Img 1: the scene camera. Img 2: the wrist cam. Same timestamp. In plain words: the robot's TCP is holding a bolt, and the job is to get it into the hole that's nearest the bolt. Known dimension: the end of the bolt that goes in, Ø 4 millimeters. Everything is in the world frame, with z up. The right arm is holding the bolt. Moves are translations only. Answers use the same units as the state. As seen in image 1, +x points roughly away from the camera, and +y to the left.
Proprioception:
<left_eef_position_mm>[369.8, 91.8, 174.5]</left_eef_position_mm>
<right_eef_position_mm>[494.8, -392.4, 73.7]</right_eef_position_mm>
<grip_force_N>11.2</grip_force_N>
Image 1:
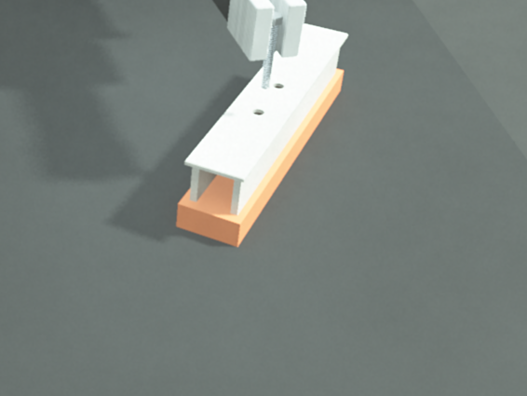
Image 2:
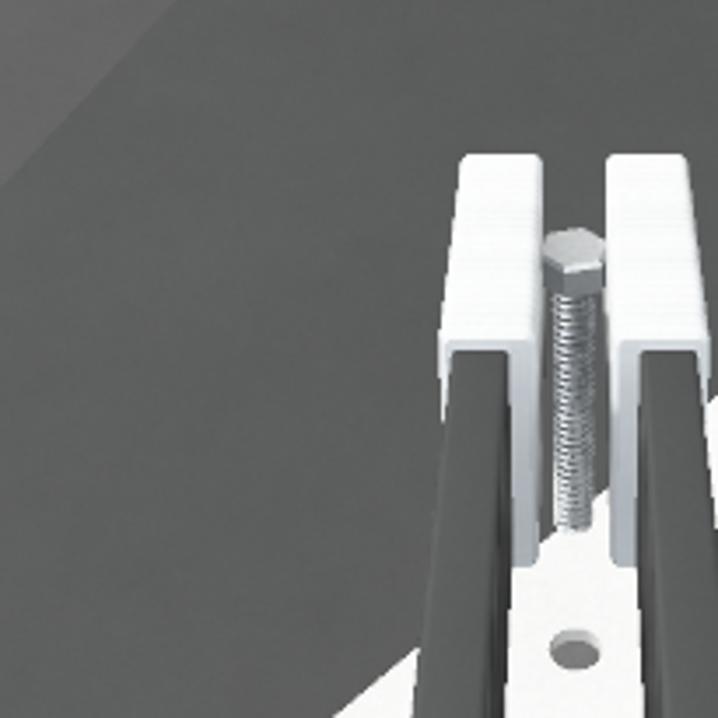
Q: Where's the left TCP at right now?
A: [369.8, 91.8, 174.5]
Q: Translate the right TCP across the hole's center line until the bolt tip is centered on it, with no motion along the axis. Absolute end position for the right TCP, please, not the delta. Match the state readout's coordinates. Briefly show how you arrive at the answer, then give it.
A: Now at [494.8, -392.4, 73.7]
Move by [2.8, 1.4, 0.0]
x: 494.8 + 2.8 = 497.6
y: -392.4 + 1.4 = -391.0
z: 73.7 + 0.0 = 73.7
Final answer: [497.6, -391.0, 73.7]
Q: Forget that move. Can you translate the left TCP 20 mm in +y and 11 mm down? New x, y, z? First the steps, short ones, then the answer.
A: Now at [369.8, 91.8, 174.5]
Move by [0.0, 20.0, -11.0]
x: 369.8 + 0.0 = 369.8
y: 91.8 + 20.0 = 111.8
z: 174.5 - 11.0 = 163.5
Final answer: [369.8, 111.8, 163.5]
